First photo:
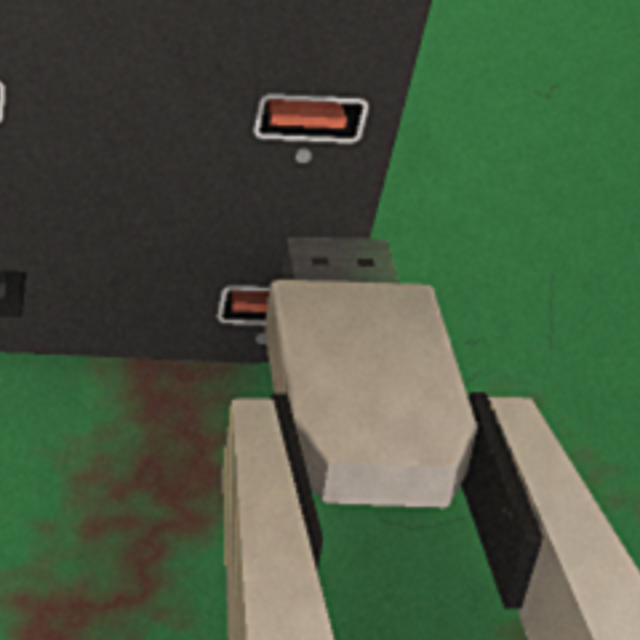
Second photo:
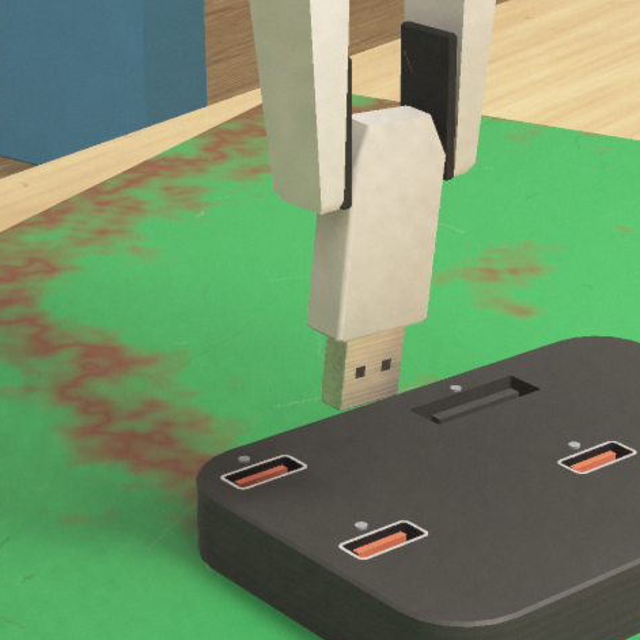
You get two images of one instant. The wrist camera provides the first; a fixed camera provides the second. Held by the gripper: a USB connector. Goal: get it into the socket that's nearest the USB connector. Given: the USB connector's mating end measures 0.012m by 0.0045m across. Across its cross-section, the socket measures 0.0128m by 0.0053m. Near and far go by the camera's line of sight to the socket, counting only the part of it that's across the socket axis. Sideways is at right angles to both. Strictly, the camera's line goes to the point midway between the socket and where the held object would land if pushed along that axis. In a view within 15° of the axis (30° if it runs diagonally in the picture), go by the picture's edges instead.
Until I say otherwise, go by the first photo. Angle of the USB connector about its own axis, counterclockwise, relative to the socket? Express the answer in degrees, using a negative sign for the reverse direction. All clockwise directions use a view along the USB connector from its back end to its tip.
4
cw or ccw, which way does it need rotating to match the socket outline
cw
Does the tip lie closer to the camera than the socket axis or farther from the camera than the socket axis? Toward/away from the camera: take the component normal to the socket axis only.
farther
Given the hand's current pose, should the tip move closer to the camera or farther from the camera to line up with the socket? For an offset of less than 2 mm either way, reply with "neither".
closer
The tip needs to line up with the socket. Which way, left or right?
right
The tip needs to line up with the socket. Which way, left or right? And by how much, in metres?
0.002 m right
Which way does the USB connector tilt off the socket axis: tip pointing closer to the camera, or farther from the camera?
farther
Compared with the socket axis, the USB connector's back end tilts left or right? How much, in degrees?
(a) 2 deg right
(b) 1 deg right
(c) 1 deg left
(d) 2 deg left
d
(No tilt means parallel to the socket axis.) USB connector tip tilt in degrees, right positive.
2
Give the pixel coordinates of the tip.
[334, 253]
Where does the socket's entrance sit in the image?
[311, 118]
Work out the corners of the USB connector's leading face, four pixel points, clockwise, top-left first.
[286, 235], [387, 238], [382, 270], [281, 267]
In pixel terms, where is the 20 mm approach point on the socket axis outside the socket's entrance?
[339, 204]
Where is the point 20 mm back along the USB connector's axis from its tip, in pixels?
[356, 347]
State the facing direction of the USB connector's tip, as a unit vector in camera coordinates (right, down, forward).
[0.07, -0.57, 0.82]
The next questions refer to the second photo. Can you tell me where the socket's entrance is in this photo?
[383, 539]
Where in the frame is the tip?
[359, 398]
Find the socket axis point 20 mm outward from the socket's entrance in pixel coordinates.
[385, 421]
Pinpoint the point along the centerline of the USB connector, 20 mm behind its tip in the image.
[372, 273]
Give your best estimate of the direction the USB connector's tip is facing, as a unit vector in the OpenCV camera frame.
[-0.13, 0.89, 0.44]
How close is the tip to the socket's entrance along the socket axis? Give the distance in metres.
0.022 m
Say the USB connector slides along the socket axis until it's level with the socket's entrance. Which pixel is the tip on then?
[358, 526]
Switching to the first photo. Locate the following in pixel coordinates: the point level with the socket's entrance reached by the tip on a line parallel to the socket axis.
[303, 157]
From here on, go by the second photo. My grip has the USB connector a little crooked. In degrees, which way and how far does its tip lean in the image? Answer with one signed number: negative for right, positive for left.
5°
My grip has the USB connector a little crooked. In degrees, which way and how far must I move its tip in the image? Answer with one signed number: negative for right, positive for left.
-5°
